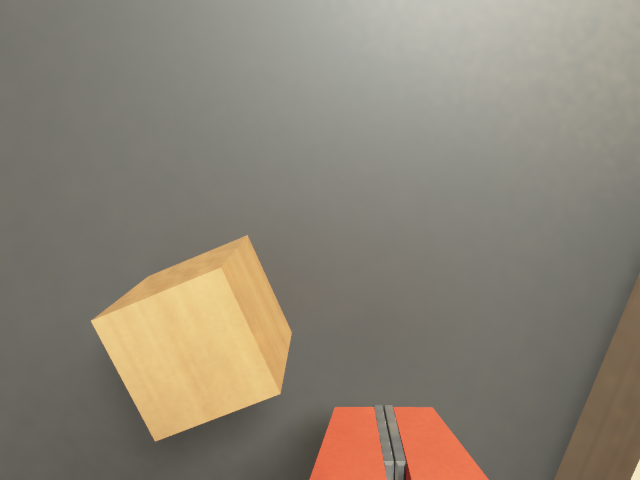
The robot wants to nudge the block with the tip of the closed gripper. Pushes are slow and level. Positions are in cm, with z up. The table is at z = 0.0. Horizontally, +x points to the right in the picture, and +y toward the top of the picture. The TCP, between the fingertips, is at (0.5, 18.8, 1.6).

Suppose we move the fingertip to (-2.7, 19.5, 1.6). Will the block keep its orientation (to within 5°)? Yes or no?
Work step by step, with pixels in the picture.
The push goes from (382, 428) to (204, 392).
In the picture, it goes mostly left.
The center of mass is at (206, 327). Projected to the push's height, it's at (202, 333).
The push's line passes below the center of mass.
Pushing left, below the center of mass, turns it clockwise.
Answer: No
